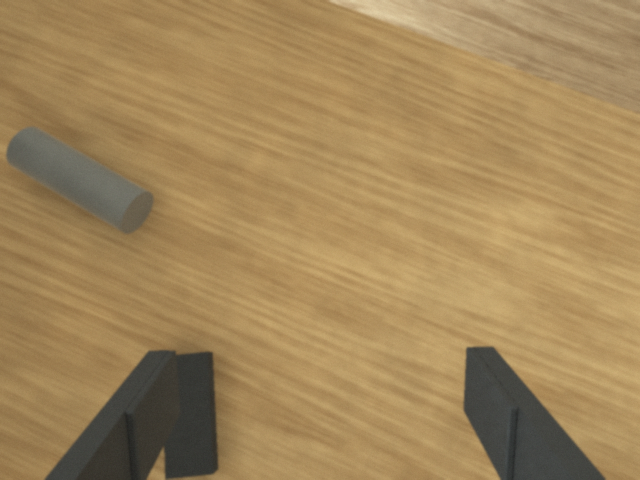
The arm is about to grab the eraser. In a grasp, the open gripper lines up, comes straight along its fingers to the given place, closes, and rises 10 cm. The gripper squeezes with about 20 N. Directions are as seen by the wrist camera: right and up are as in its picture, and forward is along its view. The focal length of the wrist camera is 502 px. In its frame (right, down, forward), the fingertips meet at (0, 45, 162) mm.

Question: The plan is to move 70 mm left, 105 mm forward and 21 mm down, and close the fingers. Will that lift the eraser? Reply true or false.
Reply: true

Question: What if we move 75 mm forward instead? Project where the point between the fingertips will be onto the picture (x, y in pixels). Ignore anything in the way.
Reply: (321, 335)

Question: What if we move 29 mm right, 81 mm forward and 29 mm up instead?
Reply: (380, 273)

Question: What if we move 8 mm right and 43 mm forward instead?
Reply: (340, 351)

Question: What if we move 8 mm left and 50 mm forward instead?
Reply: (302, 347)
